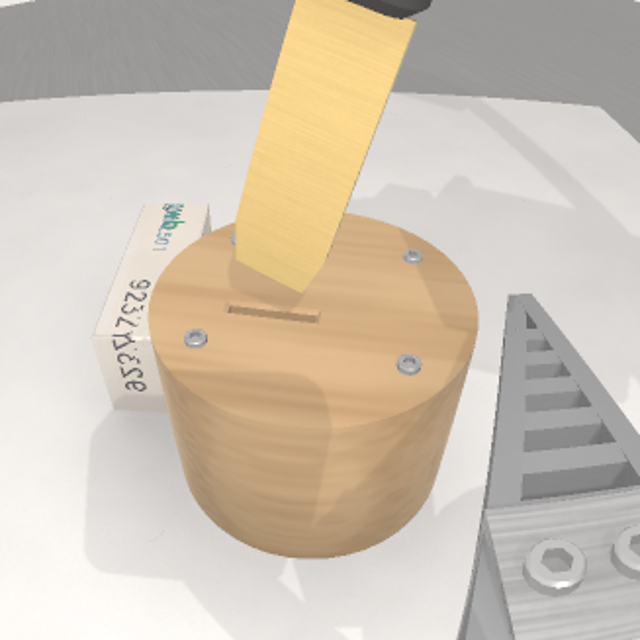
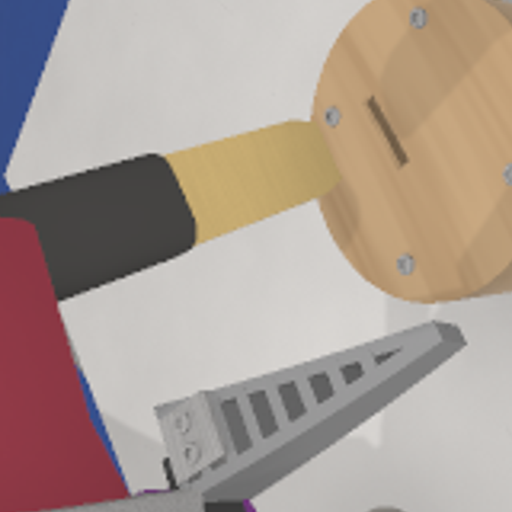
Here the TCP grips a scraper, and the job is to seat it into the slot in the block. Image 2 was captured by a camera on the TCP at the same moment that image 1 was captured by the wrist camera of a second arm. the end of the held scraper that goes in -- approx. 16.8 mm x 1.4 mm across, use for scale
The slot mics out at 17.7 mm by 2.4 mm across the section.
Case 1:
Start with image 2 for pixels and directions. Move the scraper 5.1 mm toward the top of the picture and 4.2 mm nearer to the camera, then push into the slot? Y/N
No. Swing the scraper's tail end 11 deg toward the top of the picture and 10 deg further from the camera, pivoting on its tip. Roll it 14 deg anticlockwise, as seen from its tail end. Then make that move, and guide it straight in.
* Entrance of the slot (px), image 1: [271, 311]
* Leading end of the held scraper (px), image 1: [269, 275]
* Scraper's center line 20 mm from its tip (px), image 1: [299, 179]
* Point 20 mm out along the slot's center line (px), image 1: [268, 225]
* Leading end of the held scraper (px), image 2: [328, 150]
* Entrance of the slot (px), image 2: [384, 130]
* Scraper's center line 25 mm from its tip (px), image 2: [257, 174]
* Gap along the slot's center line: 13.9 mm
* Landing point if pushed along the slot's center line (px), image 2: [370, 152]
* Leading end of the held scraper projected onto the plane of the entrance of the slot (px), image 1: [271, 333]

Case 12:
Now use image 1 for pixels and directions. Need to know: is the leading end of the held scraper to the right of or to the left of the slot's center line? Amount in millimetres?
0.2 mm left
